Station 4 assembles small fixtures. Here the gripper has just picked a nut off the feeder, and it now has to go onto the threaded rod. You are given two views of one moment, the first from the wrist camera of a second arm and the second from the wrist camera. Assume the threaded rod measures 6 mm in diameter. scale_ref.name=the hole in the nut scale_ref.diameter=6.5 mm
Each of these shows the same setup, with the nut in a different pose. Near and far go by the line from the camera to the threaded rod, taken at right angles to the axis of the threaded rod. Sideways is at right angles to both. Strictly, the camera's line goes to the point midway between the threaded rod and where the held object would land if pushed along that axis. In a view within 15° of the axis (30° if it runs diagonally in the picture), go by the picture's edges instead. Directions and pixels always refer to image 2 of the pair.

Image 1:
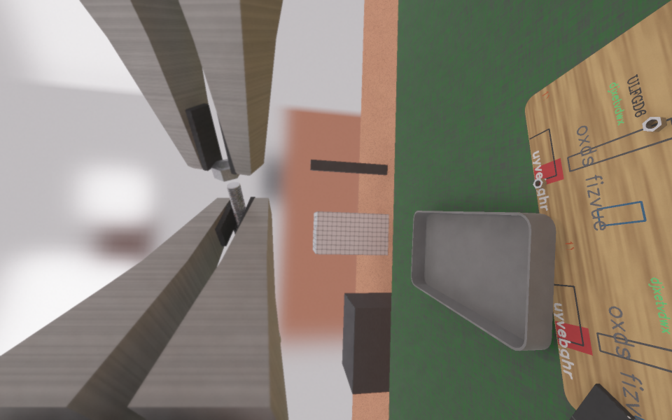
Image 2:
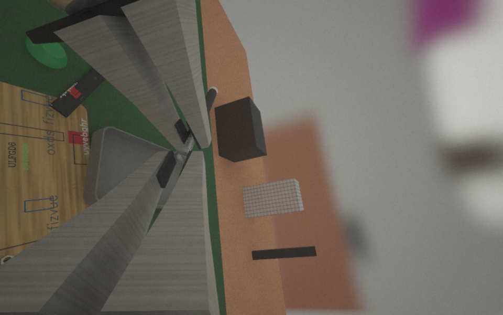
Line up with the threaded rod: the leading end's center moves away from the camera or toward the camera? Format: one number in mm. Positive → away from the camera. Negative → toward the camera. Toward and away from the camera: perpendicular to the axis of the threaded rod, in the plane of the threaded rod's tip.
+1.3
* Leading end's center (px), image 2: [184, 153]
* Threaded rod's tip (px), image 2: [186, 150]
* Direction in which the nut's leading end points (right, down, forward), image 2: [-0.01, -0.57, 0.82]

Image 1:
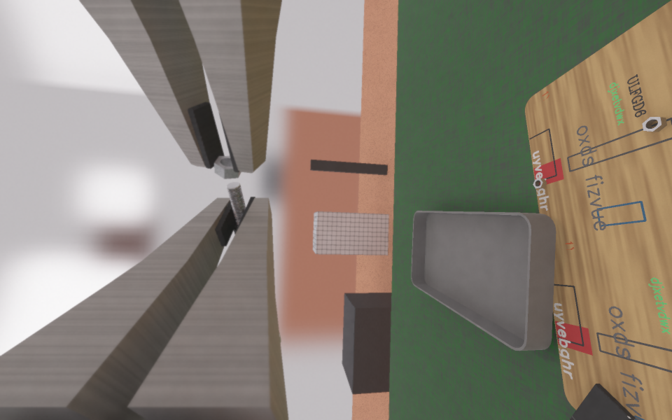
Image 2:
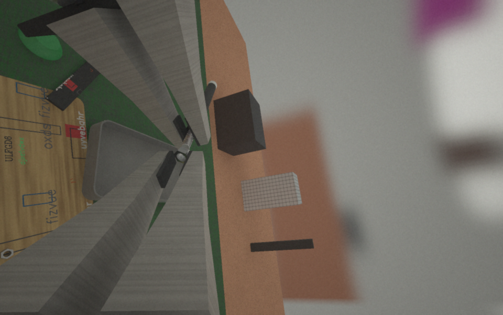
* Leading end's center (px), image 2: [185, 153]
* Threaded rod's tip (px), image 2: [185, 147]
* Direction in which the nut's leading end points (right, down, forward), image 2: [0.27, -0.59, 0.76]
